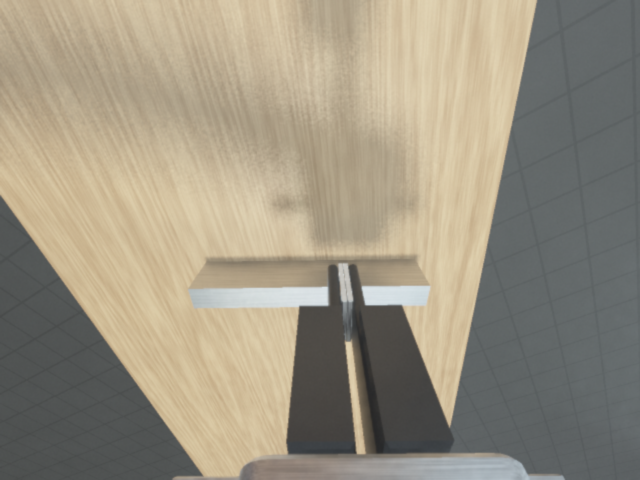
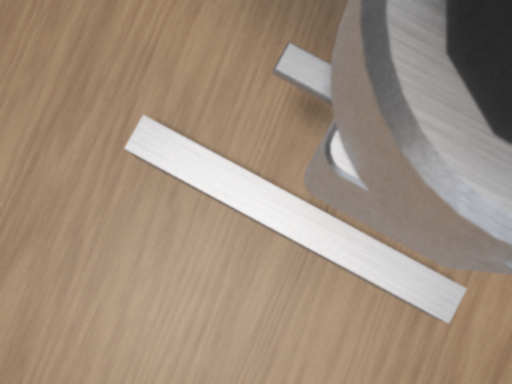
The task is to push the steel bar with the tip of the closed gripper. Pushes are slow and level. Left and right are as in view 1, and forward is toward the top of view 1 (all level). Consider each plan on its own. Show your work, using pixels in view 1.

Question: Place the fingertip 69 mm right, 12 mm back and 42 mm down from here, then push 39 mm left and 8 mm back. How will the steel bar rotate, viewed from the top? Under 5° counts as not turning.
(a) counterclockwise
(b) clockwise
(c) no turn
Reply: Center of mass: [310, 282]
Path: [440, 257] to [380, 267]
Looking along the push, its line passes 1 mm right of the center of mass.
That leaves almost no lever to turn it.
Answer: c

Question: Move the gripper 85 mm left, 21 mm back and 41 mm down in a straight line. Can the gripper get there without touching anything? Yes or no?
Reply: Path of the gripper's tip: [341, 282] to [210, 269]
Height above the table: 56 mm to 15 mm
After 59 mm, a finger hits the steel bar at [255, 288].
Answer: No
